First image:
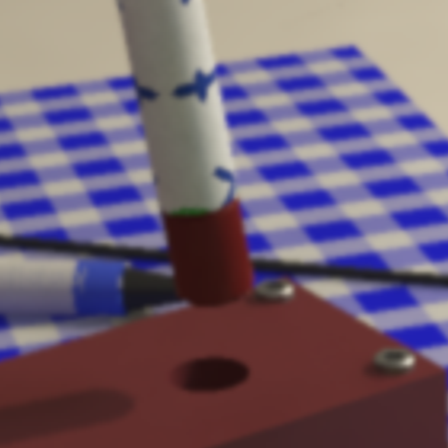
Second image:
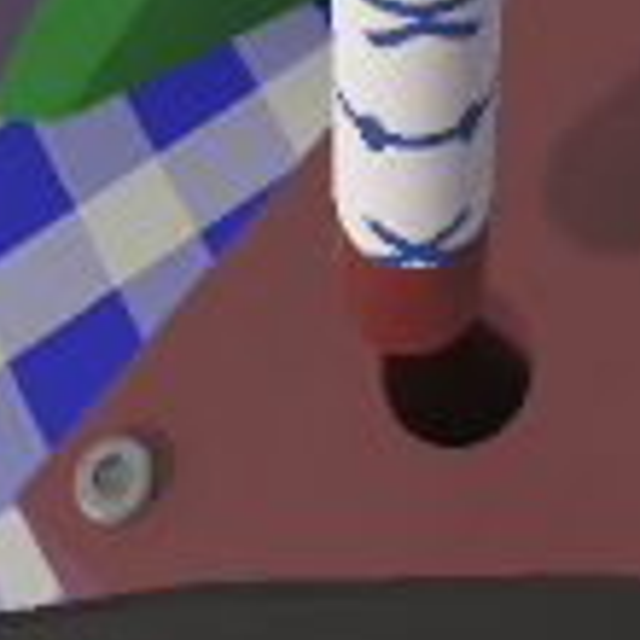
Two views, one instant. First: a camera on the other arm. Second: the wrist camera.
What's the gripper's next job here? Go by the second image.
Swing the grasped pen's tail end 6° to the left and 3° toward the viewer, pivoting on its lower end. Shift the grasped pen 2 mm to the right and 2 mm toward the viewer. Then slide it straight in.
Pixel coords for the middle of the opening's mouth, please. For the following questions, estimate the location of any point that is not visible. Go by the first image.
[208, 374]
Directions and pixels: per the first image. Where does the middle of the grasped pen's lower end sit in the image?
[216, 292]
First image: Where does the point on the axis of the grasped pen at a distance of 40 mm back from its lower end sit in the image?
[163, 21]
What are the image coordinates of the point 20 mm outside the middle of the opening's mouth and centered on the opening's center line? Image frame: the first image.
[198, 244]
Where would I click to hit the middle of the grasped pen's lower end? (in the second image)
[411, 283]
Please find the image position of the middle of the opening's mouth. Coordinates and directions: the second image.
[457, 363]
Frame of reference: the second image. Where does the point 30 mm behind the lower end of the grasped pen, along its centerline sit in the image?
[415, 77]
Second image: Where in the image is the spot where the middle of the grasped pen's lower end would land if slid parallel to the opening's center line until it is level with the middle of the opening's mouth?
[424, 348]
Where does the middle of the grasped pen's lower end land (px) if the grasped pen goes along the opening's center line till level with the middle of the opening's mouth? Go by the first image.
[223, 379]
